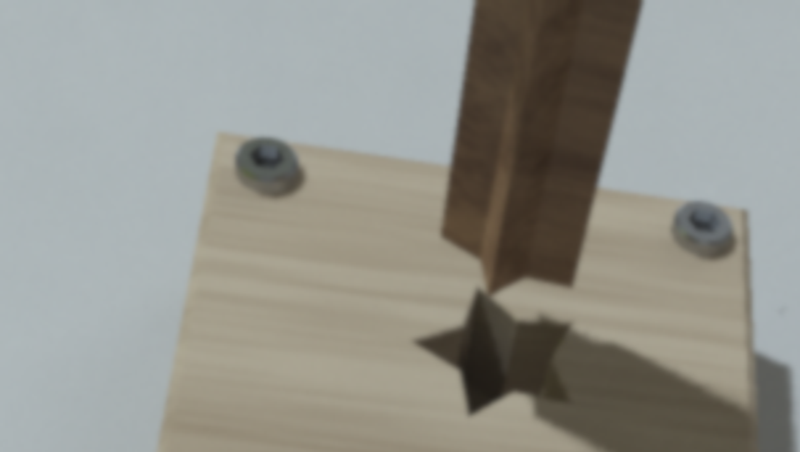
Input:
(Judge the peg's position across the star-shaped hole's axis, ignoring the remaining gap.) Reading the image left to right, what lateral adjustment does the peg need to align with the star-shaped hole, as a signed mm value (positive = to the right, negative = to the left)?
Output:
+0.8 mm
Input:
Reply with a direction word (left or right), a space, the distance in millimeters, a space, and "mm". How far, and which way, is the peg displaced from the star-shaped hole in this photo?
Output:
left 0.8 mm
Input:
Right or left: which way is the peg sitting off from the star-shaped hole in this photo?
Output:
left
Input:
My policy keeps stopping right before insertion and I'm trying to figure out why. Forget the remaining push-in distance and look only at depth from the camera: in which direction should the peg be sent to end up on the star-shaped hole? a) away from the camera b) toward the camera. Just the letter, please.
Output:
b
